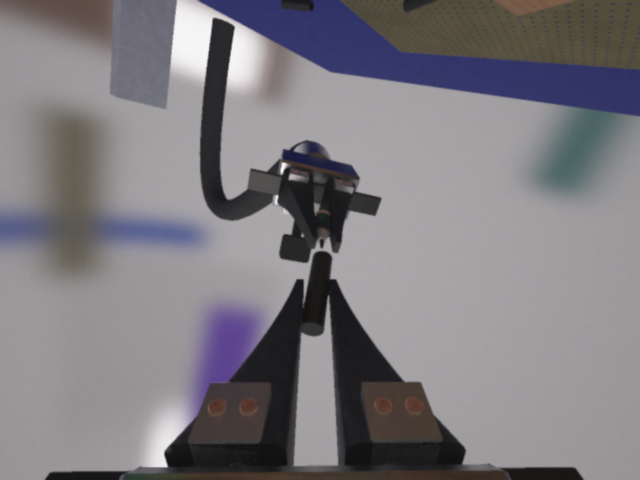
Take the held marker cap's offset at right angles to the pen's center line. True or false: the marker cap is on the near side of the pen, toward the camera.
False
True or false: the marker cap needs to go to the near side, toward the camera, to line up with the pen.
True
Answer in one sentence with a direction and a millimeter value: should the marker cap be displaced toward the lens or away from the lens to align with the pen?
It should be displaced 1.2 mm toward the lens.
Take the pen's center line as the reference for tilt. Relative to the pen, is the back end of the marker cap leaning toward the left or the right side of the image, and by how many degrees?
Toward the left side, 5 degrees
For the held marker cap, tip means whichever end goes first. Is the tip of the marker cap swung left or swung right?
It's swung right.
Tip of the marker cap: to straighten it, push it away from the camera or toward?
Away
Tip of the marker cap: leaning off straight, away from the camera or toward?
Toward
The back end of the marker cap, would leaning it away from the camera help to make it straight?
No
